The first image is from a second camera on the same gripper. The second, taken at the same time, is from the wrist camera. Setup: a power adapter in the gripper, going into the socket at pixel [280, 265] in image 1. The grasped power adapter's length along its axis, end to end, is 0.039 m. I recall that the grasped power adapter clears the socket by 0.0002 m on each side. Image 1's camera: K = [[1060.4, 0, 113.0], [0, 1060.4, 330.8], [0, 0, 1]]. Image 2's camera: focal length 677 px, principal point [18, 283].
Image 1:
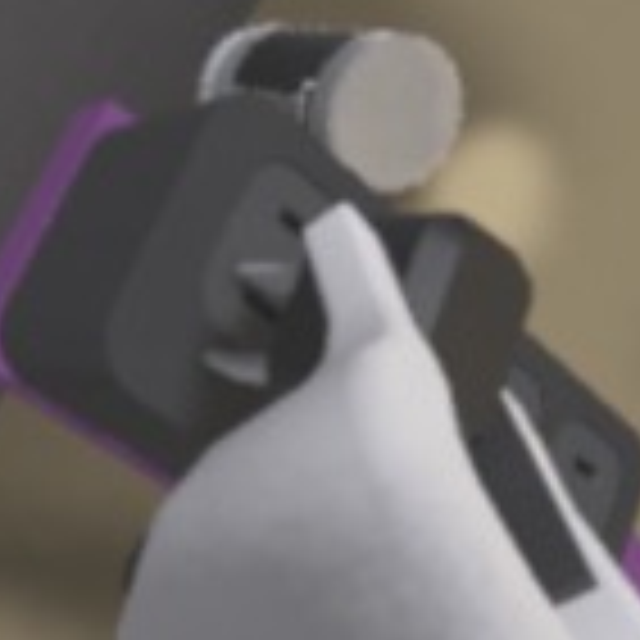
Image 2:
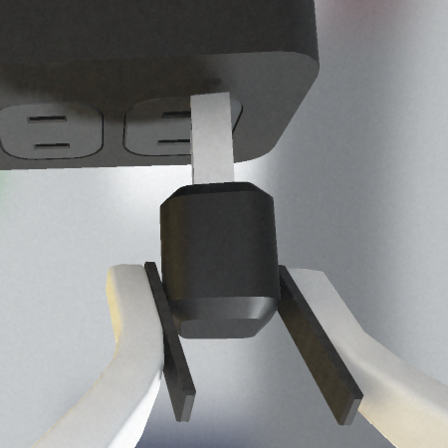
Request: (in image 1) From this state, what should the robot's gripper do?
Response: Twist the power adapter 6.4° clockwise, as seen from its rear end. Move the power adapter 7 mm toward the top of the picture and 9 mm away from the viewer. Then push it straight in.
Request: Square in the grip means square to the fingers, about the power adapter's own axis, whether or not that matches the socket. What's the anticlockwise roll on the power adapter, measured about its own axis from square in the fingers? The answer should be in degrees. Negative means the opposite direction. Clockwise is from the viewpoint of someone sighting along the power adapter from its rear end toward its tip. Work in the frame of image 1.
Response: 14.7
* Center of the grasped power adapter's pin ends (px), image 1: [238, 321]
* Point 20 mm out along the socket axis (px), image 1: [388, 259]
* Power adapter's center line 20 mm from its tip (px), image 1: [342, 328]
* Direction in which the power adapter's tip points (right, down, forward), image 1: [-0.51, -0.05, 0.86]
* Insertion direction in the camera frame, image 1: [-0.52, -0.02, 0.85]
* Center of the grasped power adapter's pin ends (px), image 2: [208, 112]
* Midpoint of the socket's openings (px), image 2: [179, 129]
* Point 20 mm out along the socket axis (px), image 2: [182, 227]
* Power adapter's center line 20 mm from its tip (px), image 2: [213, 217]
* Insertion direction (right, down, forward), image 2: [0.02, -0.98, 0.21]
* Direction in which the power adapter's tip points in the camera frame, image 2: [0.02, -0.97, 0.24]
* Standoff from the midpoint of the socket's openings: 2 mm
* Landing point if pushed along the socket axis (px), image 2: [207, 101]
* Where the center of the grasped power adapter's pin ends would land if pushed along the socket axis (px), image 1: [228, 321]
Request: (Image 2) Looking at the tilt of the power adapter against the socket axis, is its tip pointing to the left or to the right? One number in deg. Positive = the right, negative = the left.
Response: -0.3
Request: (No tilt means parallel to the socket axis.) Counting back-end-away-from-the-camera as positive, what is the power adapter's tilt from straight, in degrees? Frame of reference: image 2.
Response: -2.1 degrees
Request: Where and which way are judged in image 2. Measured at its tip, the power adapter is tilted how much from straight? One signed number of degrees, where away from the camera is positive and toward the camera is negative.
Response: +2.1°
